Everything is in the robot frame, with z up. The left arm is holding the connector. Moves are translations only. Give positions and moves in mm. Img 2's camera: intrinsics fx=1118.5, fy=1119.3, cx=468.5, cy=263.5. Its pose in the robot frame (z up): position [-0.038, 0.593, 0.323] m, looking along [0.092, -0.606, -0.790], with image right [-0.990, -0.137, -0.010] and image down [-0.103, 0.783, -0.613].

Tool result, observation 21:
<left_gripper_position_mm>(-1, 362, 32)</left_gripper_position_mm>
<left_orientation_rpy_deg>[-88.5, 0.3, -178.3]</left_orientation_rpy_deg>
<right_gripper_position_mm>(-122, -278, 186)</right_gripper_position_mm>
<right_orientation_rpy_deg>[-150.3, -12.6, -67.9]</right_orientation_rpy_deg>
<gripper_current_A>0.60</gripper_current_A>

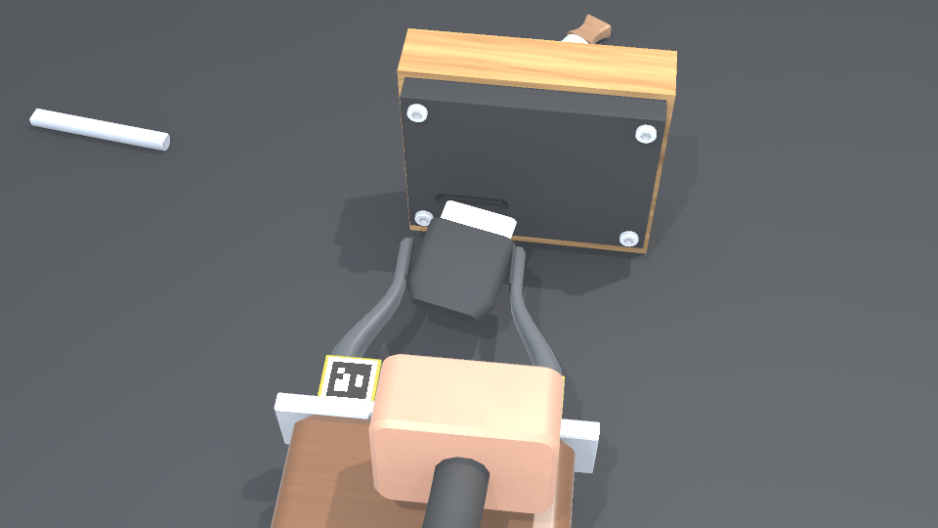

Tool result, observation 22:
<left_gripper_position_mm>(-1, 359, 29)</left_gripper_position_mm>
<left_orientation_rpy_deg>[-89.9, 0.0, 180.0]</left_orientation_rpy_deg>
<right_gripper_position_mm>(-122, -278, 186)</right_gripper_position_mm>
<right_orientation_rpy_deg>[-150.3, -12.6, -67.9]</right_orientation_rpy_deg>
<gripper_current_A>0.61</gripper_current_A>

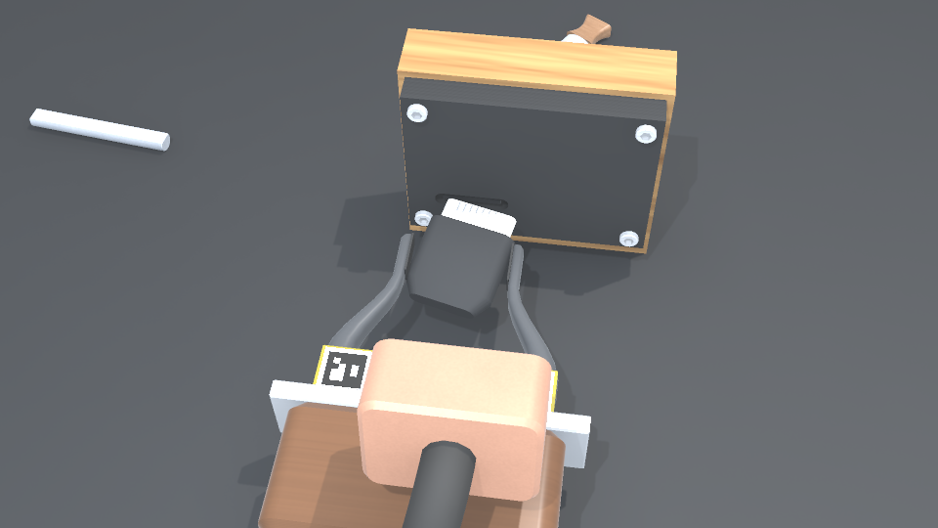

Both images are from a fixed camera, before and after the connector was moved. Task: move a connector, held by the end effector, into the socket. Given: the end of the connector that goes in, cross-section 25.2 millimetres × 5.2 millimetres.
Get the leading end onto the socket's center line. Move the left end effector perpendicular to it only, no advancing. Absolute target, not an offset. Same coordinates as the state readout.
(3, 359, 29)
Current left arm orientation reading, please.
[-89.9, 0.0, 180.0]
